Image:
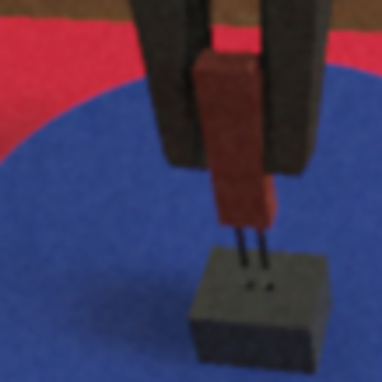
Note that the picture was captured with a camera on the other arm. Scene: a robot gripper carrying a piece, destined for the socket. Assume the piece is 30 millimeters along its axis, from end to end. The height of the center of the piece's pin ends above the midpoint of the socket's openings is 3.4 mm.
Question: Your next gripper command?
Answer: It's lined up and straight, so guide it straight in.
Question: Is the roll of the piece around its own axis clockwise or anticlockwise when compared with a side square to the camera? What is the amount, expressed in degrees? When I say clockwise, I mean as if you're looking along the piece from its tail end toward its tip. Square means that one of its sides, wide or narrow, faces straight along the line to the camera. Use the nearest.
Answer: Can't tell exactly from this view: probably between 43° clockwise and 4° clockwise. I'd look again from closer, or from another side.
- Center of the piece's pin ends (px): (255, 266)
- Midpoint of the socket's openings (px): (258, 285)
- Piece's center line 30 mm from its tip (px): (225, 60)
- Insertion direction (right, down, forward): [0.04, 0.84, 0.55]
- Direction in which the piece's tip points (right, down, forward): [0.03, 0.84, 0.54]
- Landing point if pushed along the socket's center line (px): (258, 285)
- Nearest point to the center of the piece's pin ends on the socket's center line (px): (255, 266)
